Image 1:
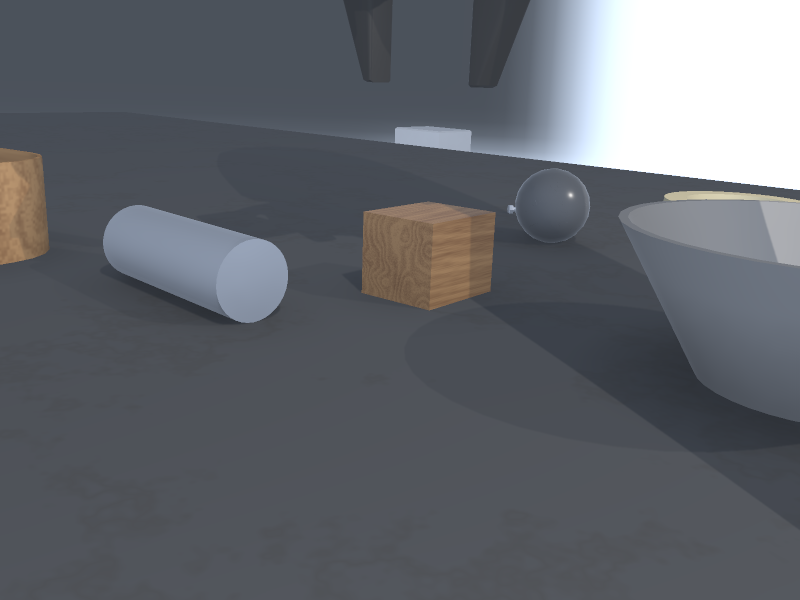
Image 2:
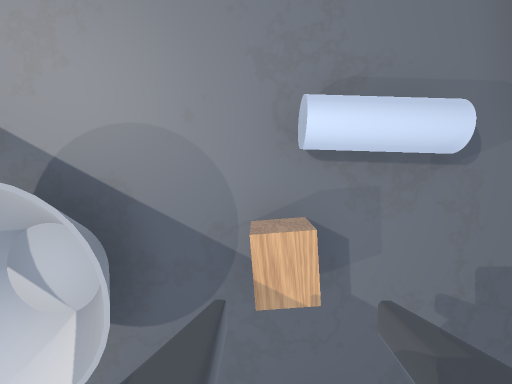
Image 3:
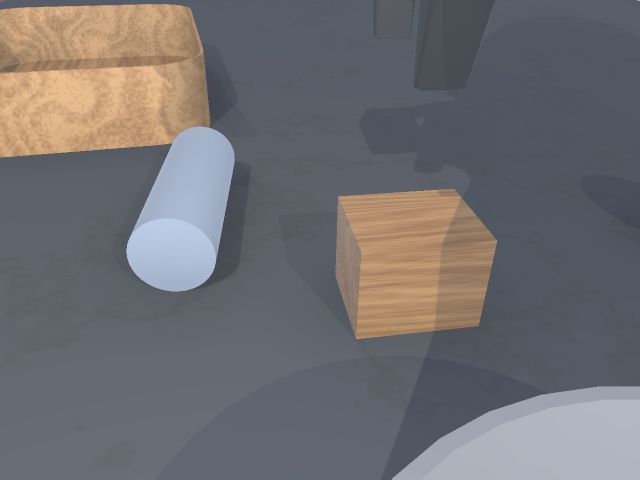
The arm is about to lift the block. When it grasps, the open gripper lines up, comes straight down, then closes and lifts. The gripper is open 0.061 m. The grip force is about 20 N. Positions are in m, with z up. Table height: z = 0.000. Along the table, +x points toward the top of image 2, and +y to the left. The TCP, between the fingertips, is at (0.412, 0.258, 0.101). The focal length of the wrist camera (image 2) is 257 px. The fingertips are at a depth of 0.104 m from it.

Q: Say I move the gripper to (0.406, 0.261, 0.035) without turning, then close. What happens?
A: It's held firmly, and lifts cleanly.

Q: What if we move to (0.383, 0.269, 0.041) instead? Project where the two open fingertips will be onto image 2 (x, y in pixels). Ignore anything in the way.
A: (221, 304) and (315, 304)

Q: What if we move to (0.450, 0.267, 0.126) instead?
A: (185, 244) and (393, 244)

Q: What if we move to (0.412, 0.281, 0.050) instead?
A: (199, 266) and (300, 266)

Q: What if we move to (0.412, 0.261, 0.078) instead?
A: (225, 288) and (349, 289)
